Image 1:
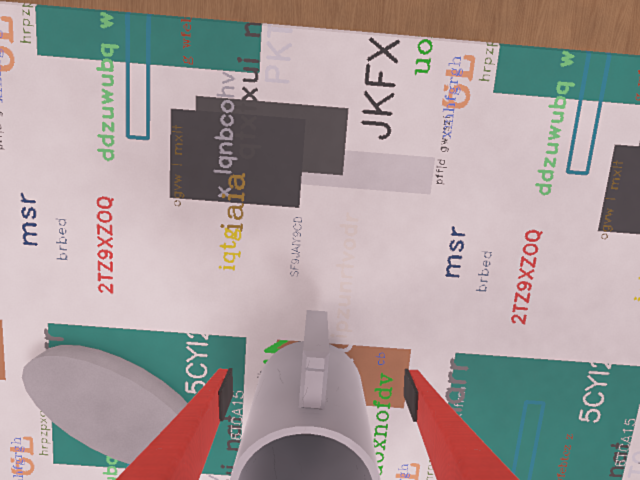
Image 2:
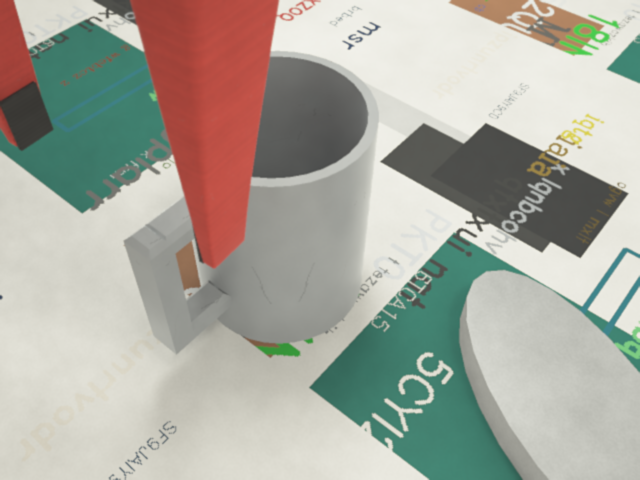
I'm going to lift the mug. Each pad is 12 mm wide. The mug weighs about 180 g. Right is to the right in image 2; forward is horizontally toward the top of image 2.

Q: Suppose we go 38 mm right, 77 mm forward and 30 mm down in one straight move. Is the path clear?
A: No.
